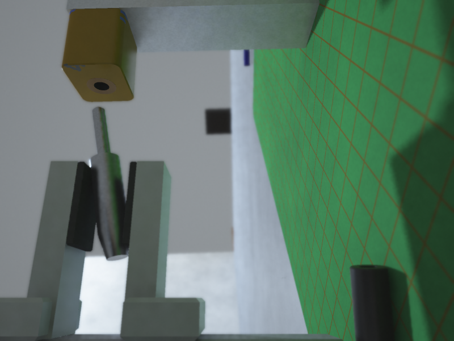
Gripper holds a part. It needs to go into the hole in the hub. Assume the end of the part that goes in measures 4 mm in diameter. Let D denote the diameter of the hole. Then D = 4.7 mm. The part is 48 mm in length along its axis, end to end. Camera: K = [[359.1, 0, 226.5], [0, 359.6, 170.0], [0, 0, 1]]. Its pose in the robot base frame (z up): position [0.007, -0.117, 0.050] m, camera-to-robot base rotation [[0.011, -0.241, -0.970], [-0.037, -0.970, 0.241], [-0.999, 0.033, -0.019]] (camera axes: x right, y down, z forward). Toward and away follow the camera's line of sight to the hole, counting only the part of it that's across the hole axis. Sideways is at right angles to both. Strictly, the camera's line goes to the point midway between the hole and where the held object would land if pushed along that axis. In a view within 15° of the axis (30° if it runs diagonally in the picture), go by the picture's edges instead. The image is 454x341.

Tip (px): (98, 109)
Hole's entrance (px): (101, 86)
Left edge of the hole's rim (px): (93, 84)
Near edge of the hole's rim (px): (102, 82)
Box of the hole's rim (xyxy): [93, 81, 109, 90]
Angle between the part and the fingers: 15°
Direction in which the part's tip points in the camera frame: [-0.24, -0.89, 0.39]
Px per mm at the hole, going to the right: 3.3
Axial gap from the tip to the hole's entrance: 8.3 mm
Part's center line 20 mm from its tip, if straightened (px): (92, 168)
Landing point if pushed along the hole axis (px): (100, 86)
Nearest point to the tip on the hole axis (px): (99, 108)
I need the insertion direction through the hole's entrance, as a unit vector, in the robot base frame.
[-0.12, 0.99, 0.00]
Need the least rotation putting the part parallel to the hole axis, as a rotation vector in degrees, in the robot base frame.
[-12, -1, -3]
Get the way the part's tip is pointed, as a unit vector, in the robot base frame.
[-0.16, 0.97, 0.21]
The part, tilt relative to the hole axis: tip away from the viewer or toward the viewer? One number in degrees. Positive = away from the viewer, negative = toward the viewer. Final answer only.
+7
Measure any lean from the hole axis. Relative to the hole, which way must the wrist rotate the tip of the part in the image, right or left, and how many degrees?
Right, 10 degrees
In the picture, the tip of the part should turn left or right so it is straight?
right
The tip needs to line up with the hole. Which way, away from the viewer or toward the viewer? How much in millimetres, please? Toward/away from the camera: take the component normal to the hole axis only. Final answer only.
Toward, 0.5 mm
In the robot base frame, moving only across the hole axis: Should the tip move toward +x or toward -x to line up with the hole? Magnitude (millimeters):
+x, 0.4 mm
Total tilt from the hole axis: 12°
